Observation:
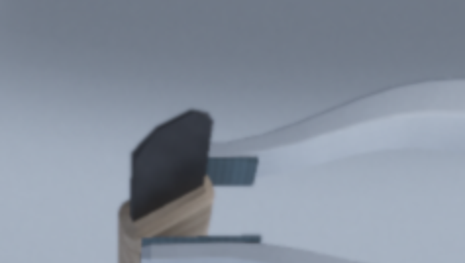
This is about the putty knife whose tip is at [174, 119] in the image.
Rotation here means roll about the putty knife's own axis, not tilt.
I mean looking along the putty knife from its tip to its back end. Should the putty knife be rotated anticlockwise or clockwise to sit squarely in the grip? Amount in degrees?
clockwise, 27.6 deg

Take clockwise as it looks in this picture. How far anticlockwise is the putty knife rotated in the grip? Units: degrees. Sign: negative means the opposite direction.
27.6

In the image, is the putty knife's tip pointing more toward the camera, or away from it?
toward
